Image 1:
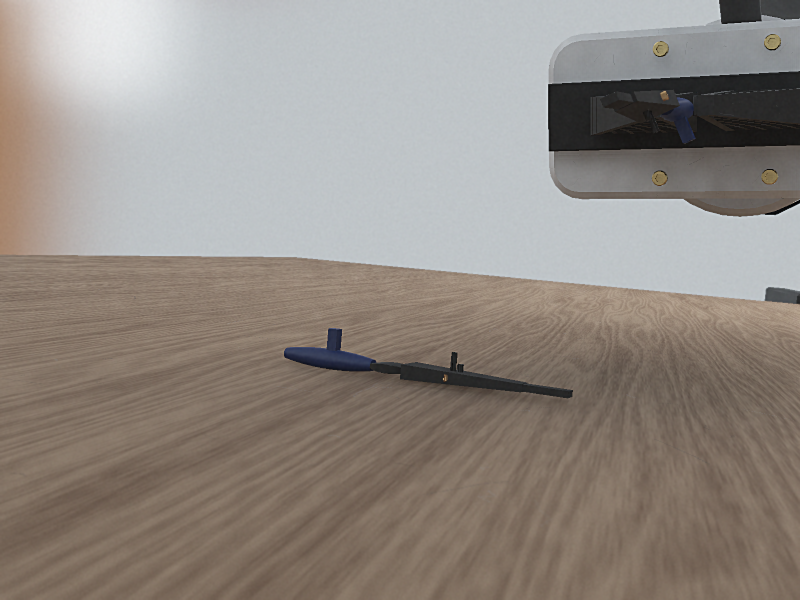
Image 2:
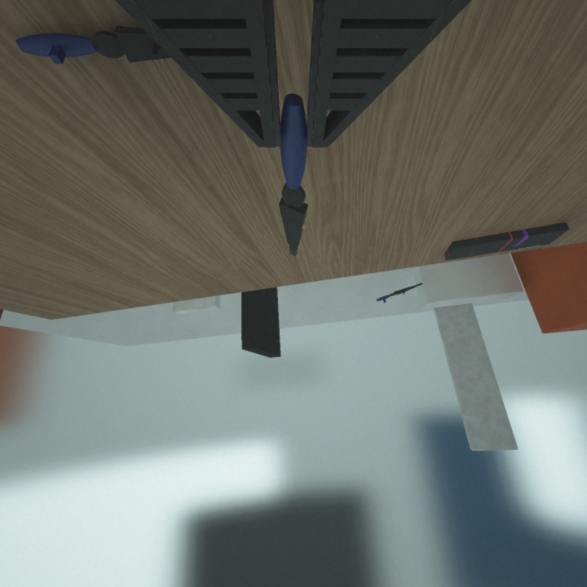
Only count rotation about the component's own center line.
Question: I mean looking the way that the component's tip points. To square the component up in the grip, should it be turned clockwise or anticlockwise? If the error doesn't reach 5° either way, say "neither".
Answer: Anticlockwise
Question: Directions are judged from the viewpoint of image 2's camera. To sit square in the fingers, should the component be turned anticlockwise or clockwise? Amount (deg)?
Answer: Anticlockwise, 23°
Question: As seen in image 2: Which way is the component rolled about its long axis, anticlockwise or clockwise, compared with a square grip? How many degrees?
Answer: Clockwise, 23°
